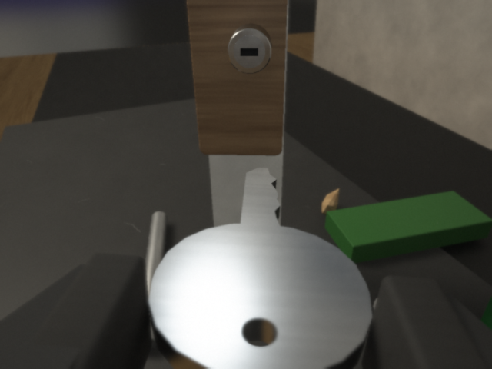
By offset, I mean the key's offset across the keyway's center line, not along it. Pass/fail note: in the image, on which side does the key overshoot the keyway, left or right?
Right
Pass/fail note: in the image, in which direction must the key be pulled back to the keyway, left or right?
Left
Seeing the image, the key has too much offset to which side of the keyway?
The right
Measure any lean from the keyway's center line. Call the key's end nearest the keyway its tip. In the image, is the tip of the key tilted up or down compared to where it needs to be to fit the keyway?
down
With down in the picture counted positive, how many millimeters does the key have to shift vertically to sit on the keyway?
-6 mm
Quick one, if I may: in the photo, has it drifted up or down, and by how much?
Down, 6 mm
